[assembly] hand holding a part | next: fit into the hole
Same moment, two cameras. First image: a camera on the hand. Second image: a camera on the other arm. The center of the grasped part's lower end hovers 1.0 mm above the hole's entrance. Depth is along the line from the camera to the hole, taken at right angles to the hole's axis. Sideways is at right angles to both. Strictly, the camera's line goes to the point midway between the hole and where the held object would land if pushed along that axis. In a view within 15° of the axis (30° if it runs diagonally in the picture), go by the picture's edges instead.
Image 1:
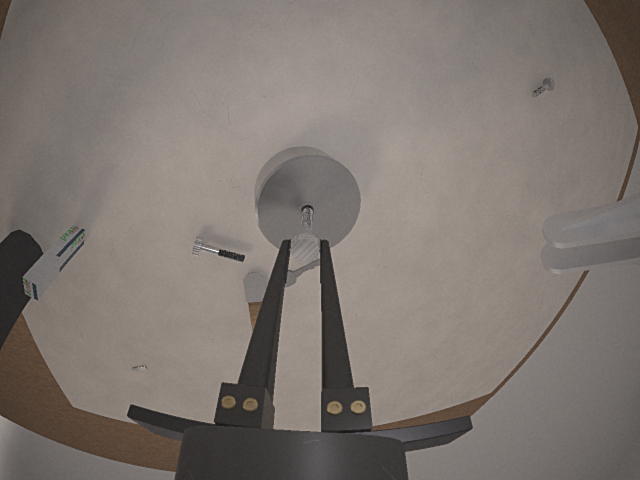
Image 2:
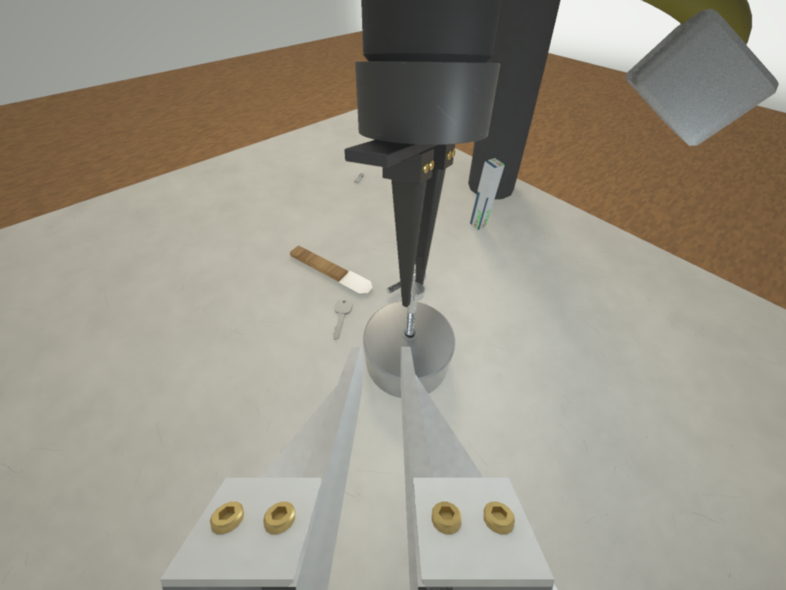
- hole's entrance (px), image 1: [307, 211]
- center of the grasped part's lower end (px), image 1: [307, 211]
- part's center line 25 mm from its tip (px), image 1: [306, 229]
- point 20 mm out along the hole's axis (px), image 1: [312, 221]
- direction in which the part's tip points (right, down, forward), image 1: [0.00, -0.57, 0.82]
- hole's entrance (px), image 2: [409, 333]
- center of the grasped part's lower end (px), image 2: [409, 332]
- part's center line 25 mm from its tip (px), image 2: [411, 311]
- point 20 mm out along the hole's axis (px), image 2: [410, 321]
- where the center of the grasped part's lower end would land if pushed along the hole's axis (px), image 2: [409, 333]
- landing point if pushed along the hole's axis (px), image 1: [307, 211]
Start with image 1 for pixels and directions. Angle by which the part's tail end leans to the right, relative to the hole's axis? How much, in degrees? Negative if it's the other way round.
-15
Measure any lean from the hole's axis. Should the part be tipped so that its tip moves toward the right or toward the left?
Its tip should move toward the left.
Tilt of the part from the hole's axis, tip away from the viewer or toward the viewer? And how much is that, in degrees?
0 deg
